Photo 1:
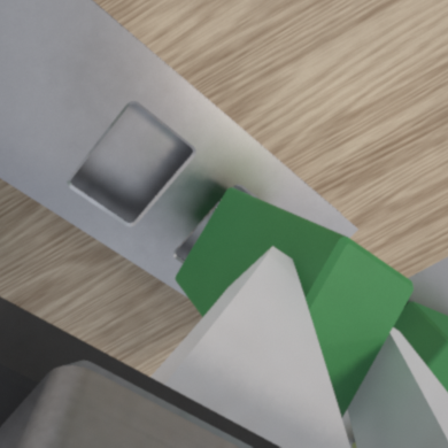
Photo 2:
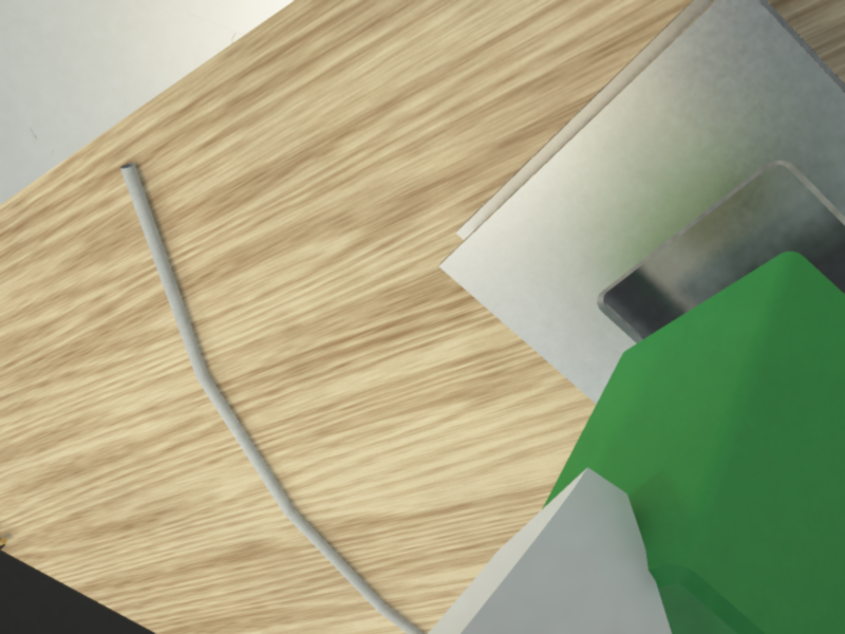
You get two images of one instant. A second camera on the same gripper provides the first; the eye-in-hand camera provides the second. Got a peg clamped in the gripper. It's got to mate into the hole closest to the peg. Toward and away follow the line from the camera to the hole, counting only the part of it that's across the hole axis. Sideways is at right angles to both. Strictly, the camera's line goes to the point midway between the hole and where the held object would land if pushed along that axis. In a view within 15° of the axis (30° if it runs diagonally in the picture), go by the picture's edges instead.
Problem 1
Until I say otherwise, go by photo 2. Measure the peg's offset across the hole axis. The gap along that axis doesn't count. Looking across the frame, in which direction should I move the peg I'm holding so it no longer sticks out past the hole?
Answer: To the left.

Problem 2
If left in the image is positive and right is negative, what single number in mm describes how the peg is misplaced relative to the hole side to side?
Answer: -1.7 mm

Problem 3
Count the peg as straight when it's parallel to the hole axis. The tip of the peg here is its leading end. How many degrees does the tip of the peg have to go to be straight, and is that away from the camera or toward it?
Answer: 4°, away from the camera

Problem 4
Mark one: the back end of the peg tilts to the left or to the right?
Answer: left

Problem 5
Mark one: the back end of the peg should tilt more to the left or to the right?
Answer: right

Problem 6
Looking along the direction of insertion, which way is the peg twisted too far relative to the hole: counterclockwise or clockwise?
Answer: counterclockwise

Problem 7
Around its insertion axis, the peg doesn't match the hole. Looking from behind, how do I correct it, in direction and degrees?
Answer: Clockwise by 4°

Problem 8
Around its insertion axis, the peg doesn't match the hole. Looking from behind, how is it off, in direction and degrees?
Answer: Counter-clockwise by 4°

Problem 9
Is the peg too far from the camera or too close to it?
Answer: Too far from the camera, by 5.2 mm.

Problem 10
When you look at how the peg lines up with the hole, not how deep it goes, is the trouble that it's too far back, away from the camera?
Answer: Yes

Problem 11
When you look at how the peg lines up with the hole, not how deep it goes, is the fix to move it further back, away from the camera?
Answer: No
